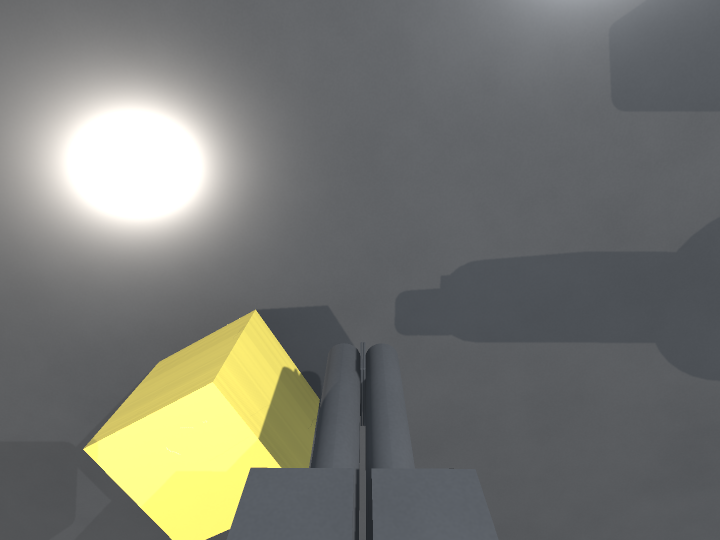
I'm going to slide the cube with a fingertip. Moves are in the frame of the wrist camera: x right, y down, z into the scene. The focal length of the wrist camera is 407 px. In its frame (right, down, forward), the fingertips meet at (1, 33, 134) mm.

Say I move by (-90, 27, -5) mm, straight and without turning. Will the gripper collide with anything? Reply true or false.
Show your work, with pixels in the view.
Path of the gripper's tip: (362, 369) to (79, 459)
Height above the table: 40 mm to 54 mm
After 27 mm, a finger hits the cube at (249, 430).
Answer: true

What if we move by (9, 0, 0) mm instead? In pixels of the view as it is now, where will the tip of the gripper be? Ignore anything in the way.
(390, 369)

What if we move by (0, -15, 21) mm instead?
(362, 315)

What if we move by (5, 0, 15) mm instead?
(375, 359)
